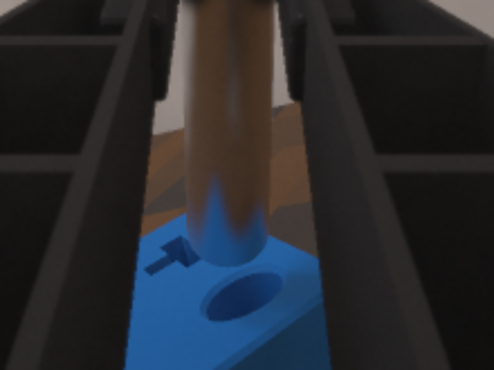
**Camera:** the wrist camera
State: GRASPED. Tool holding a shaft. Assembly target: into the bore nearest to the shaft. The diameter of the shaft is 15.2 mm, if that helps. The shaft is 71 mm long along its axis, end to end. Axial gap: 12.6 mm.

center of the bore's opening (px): (243, 291)
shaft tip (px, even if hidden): (228, 231)
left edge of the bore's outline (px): (205, 308)
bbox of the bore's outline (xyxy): [204, 266, 281, 317]
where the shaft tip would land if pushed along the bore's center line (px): (251, 302)
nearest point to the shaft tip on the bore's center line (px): (221, 223)
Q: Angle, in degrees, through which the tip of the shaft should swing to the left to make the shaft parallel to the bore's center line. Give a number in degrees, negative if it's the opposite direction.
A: -13.0
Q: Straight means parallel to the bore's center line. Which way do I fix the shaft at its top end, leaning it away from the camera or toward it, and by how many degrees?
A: Away from the camera, 32.7°
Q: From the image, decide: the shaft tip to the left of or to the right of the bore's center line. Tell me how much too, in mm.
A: right, 0.7 mm
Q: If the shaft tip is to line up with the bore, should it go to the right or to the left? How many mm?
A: left, 0.7 mm
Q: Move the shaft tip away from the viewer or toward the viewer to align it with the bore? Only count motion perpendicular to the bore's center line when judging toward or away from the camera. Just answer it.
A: away
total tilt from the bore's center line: 34.9°
